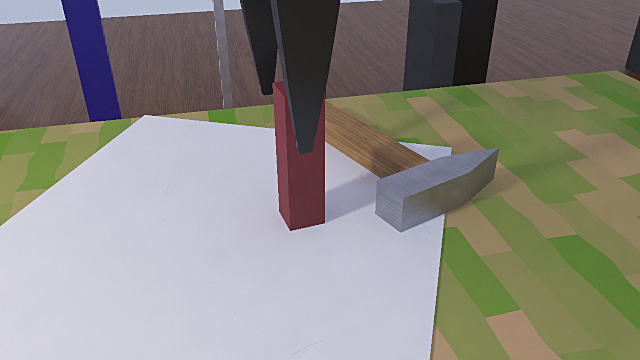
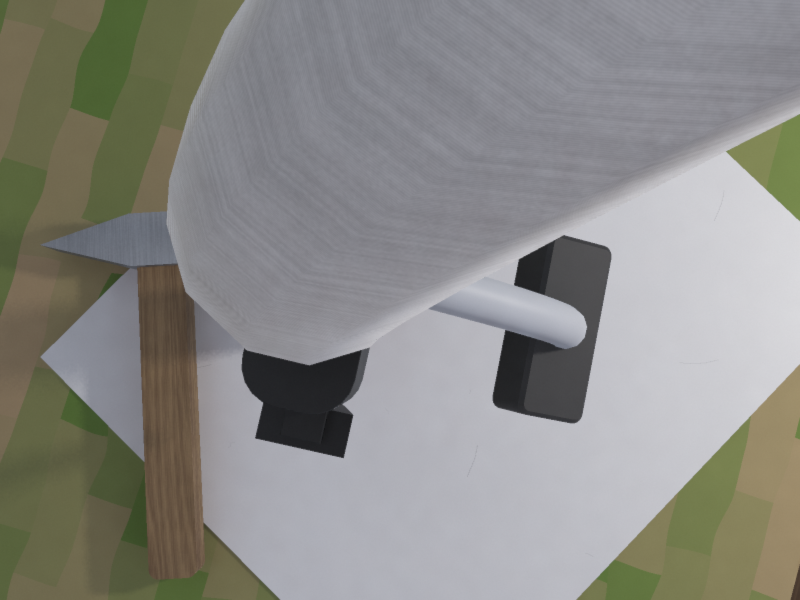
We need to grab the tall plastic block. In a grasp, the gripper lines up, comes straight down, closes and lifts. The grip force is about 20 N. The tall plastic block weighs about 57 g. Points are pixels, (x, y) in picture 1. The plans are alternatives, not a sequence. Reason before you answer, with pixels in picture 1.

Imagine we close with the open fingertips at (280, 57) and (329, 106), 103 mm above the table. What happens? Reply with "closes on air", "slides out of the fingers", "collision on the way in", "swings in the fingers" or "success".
Way in: clear.
Between the pads: nothing. They close 6 mm short of it.
Answer: closes on air

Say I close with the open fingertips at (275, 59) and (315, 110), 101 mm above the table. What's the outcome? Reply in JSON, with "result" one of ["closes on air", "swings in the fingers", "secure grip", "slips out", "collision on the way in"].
Way in: clear.
Between the pads: nothing. They close 3 mm short of it.
Answer: {"result": "closes on air"}
